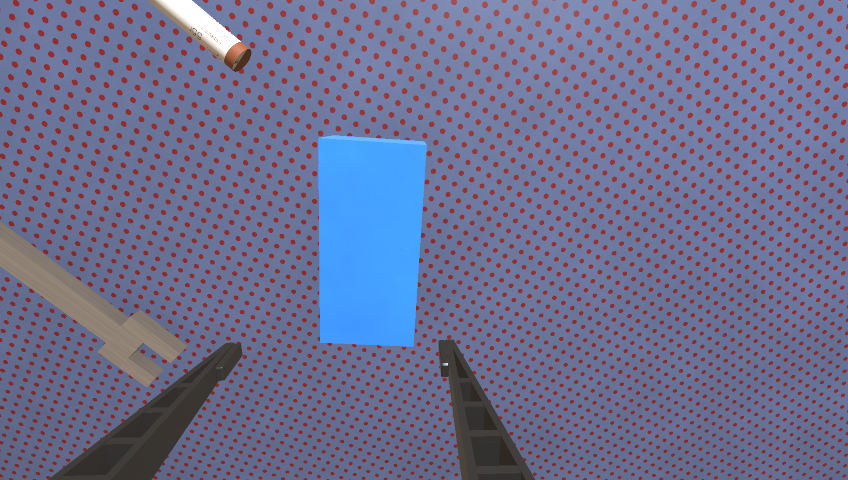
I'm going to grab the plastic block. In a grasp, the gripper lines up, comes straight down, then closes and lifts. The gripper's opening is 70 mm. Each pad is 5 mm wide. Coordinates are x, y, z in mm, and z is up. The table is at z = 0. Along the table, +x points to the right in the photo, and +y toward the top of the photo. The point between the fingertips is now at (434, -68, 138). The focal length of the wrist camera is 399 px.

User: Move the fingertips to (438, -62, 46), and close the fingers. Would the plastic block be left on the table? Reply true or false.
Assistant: true

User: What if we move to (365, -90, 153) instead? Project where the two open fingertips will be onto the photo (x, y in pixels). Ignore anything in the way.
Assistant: (21, 436) and (234, 431)

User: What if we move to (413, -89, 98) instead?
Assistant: (237, 343) and (387, 341)

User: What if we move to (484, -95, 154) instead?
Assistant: (380, 442) and (583, 438)

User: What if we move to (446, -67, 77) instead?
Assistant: (314, 281) and (453, 279)

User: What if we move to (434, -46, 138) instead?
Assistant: (234, 293) and (438, 291)

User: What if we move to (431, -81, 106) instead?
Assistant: (267, 336) and (425, 333)

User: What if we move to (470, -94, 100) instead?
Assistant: (360, 352) and (508, 350)
